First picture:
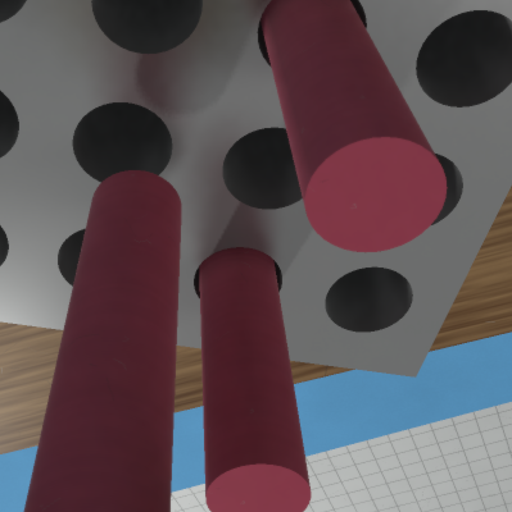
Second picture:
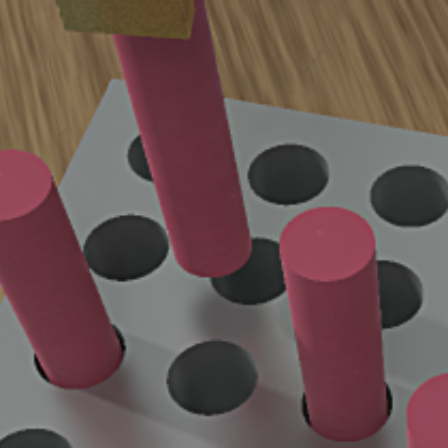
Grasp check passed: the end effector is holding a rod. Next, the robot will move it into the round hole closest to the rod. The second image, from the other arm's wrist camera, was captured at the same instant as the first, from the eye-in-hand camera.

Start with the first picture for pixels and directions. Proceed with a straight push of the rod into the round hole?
No. Move the rod 4.0 mm left and 6.4 mm toward the camera. Then slide it straight in.
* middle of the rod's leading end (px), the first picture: (136, 208)
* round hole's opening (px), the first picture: (122, 146)
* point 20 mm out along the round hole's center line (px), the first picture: (114, 204)
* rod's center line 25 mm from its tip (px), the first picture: (125, 298)
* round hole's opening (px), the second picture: (252, 270)
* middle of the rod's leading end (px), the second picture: (212, 247)
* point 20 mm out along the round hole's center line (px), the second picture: (239, 211)
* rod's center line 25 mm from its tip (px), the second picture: (193, 164)
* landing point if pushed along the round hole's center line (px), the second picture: (221, 280)
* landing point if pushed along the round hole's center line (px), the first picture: (139, 174)
